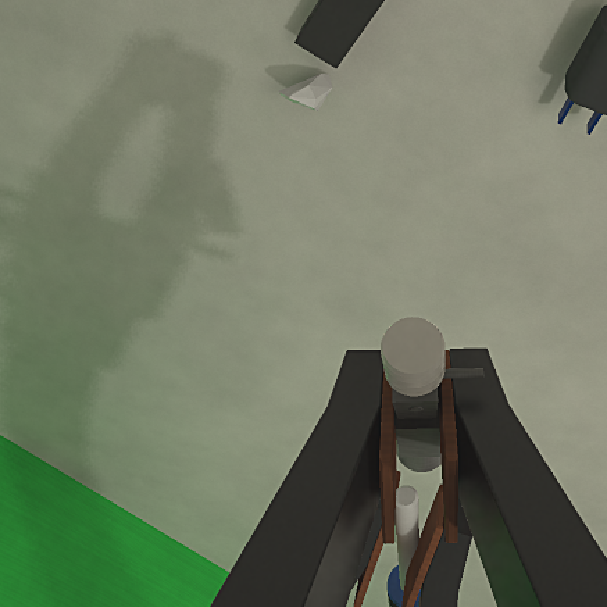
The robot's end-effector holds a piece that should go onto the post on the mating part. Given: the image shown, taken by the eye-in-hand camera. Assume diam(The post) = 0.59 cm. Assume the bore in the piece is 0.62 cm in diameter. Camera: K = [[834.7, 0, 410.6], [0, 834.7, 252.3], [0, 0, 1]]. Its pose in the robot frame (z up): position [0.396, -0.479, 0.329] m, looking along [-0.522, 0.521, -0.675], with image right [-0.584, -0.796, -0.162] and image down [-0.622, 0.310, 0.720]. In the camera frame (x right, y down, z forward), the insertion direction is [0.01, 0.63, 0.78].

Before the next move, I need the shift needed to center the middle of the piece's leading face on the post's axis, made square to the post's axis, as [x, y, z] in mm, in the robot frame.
[1.9, 2.9, 2.4]
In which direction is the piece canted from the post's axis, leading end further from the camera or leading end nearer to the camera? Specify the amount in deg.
12° further
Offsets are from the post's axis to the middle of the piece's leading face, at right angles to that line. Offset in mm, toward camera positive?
-1.7 mm
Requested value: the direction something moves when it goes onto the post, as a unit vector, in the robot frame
[-0.81, 0.59, -0.07]
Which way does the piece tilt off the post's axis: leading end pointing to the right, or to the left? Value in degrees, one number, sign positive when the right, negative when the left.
1
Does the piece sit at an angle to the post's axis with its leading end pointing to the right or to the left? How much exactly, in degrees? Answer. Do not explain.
1° right
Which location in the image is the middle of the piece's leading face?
(421,446)
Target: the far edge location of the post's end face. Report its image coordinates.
(405,486)
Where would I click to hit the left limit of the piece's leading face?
(395,447)
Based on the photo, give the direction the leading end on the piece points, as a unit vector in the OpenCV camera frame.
[0.03, 0.46, 0.89]
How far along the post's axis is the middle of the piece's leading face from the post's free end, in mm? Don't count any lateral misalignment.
21.9 mm
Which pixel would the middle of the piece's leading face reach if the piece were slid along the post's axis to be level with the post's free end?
(422,488)
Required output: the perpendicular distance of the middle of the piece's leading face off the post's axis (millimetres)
4.2
